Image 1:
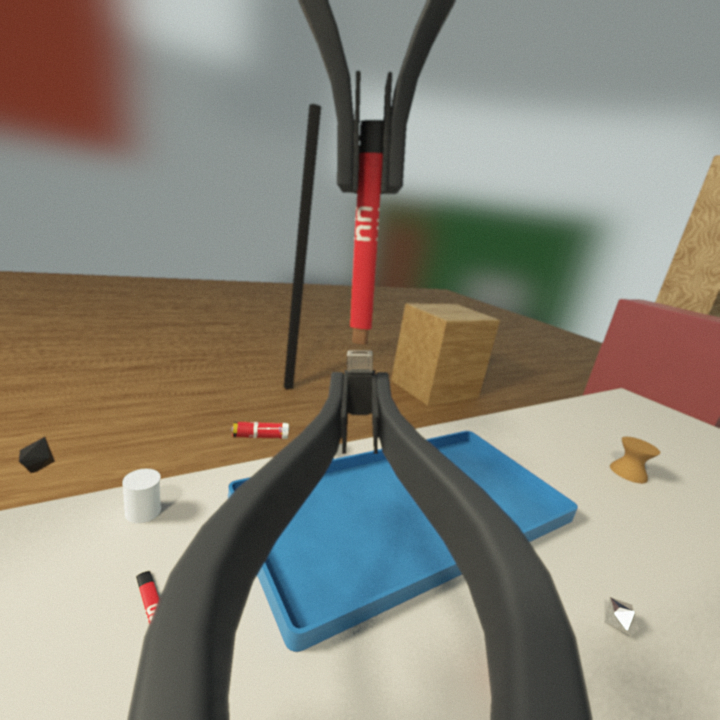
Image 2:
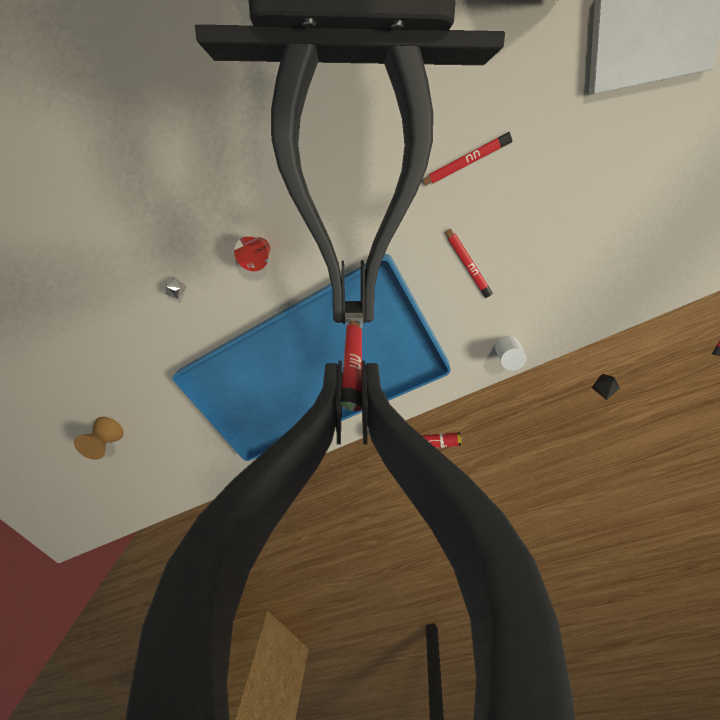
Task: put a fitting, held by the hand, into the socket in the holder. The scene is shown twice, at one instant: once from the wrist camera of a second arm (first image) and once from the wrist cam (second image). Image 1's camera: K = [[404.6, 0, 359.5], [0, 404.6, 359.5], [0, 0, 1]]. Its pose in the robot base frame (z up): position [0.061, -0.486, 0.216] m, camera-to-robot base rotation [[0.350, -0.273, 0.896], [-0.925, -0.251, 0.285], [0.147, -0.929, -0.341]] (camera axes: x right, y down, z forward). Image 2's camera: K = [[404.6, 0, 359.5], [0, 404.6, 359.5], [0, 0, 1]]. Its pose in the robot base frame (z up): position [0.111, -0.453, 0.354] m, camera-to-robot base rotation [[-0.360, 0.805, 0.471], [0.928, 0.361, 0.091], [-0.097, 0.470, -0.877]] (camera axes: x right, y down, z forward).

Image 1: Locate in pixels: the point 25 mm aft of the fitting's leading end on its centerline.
(364, 270)
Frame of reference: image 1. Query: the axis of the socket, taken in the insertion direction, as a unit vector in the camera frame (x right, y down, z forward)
[0.00, 0.95, 0.31]
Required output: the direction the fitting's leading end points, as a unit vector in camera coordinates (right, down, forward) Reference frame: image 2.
[0.00, -0.49, 0.87]
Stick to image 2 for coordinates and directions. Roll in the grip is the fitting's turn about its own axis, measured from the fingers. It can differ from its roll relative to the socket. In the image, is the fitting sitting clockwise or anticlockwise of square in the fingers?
clockwise
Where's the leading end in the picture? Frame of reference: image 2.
(354, 323)
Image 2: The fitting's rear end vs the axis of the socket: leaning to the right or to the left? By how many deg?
3° left
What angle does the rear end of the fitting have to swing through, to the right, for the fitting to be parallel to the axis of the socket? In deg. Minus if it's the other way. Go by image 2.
3
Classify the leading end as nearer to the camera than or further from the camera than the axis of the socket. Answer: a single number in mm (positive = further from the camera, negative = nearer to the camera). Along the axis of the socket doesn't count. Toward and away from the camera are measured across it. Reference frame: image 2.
-2.0
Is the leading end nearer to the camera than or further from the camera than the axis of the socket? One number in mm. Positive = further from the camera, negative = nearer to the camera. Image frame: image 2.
-2.0
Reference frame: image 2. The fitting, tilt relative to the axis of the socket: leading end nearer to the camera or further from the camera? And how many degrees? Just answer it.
1° further
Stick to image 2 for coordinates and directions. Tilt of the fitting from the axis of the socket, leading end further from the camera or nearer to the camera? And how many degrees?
1° further
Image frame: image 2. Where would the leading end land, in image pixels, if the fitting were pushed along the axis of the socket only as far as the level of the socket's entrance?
(354, 319)
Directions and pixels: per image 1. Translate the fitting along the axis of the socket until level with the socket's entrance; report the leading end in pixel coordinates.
(360, 354)
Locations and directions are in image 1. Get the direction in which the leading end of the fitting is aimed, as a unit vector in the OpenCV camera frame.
[-0.05, 0.94, 0.33]
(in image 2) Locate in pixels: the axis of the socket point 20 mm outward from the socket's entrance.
(355, 342)
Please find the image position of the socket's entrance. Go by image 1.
(359, 352)
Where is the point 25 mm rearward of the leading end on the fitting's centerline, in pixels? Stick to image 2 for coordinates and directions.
(353, 347)
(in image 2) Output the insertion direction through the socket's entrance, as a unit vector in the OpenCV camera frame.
[-0.05, -0.51, 0.86]
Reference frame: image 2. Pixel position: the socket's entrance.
(354, 323)
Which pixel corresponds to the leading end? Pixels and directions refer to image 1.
(360, 343)
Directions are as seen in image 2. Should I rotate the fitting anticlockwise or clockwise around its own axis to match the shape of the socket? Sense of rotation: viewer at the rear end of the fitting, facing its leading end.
Anticlockwise
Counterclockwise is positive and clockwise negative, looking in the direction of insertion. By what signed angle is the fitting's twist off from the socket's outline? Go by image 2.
-20°
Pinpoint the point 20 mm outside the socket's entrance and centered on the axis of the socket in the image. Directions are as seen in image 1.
(359, 296)
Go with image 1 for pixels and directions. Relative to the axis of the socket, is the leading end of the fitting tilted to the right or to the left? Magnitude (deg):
3° left
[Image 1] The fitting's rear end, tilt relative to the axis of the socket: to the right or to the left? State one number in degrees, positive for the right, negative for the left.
3
